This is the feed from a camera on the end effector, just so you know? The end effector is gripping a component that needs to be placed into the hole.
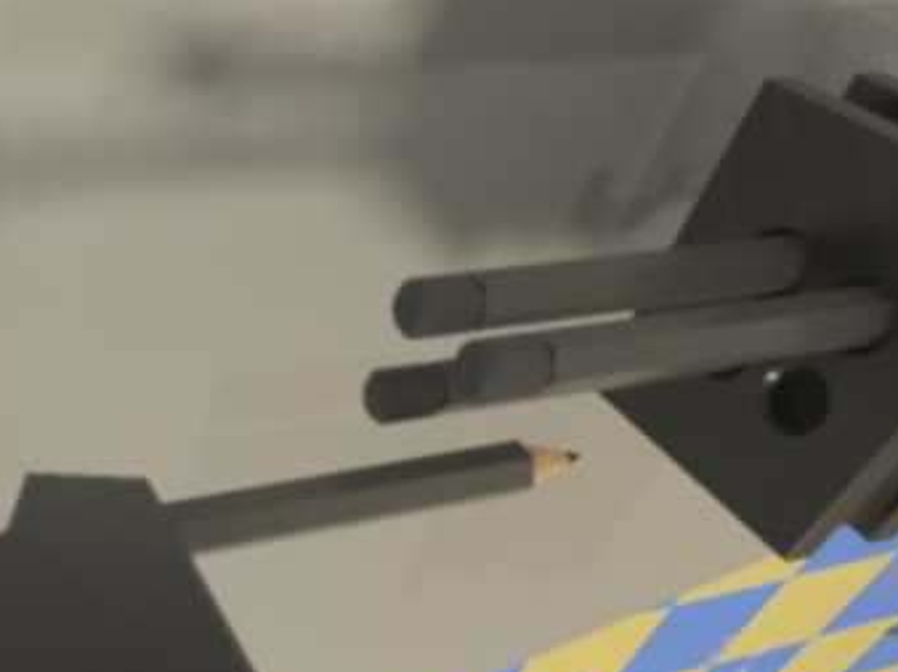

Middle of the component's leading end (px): (576, 456)
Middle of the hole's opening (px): (793, 400)
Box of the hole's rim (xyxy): [762, 369, 825, 431]
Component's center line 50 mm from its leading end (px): (246, 517)
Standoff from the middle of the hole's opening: 35.6 mm
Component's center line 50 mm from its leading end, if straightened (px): (251, 514)
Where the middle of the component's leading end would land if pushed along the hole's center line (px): (773, 421)
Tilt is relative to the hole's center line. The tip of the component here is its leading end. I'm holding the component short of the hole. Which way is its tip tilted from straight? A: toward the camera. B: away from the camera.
A
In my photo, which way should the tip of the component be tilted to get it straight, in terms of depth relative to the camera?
Away from the camera
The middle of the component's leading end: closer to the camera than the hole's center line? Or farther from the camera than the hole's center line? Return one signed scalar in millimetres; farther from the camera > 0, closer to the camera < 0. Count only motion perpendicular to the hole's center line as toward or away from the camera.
3.4
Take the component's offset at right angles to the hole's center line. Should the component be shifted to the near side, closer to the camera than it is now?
Yes
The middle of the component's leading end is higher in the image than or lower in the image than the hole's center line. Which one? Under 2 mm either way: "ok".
Lower
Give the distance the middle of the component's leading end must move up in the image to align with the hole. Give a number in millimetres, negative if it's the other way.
2.5
